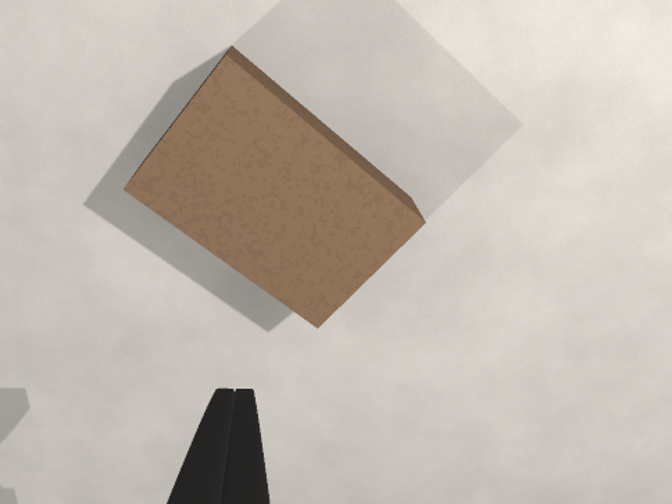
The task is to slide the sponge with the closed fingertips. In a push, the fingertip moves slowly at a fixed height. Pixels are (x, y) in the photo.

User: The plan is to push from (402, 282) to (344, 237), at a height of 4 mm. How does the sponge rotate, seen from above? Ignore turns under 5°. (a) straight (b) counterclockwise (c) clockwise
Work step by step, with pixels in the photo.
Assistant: In the photo, it goes mostly left.
The center of mass is at (276, 193). Projected to the push's height, it's at (276, 185).
The push's line passes through the center of mass.
Pushing left, through the center of mass, slides it with almost no turn.
Answer: a
